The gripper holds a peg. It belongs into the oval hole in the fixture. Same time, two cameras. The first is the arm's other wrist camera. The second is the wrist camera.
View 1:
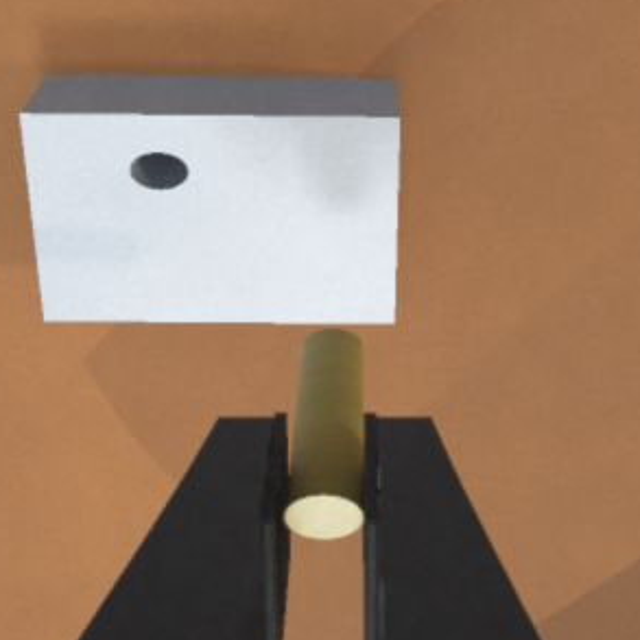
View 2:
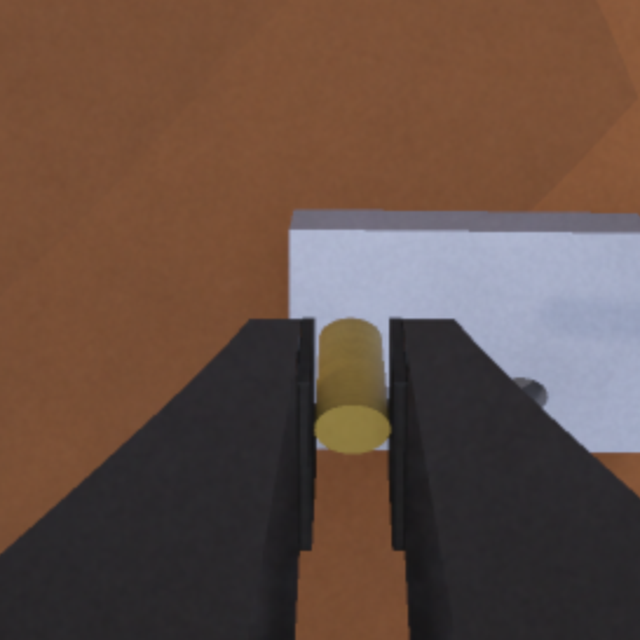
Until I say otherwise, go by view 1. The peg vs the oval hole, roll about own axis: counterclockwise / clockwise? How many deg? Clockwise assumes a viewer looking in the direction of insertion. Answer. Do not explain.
counterclockwise, 1°

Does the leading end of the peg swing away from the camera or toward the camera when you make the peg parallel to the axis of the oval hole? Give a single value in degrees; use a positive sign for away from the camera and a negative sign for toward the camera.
-1

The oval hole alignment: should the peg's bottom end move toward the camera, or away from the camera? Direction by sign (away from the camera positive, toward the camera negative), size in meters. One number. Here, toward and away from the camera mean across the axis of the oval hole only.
-0.0092

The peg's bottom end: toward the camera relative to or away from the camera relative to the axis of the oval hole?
away
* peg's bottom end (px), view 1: (332, 347)
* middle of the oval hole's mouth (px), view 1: (159, 171)
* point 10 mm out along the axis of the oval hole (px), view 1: (148, 201)
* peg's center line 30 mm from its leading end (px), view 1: (325, 489)
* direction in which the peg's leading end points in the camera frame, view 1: [0.01, -0.43, 0.90]
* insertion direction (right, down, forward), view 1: [0.00, -0.45, 0.89]
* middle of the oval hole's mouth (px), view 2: (519, 396)
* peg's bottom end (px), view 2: (350, 338)
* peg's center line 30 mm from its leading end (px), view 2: (352, 415)
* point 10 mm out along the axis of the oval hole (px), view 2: (527, 417)
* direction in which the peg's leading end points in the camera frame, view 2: [-0.01, -0.28, 0.96]
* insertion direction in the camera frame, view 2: [0.00, -0.26, 0.97]
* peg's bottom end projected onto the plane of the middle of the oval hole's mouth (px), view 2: (350, 297)
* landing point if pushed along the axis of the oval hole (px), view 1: (335, 264)
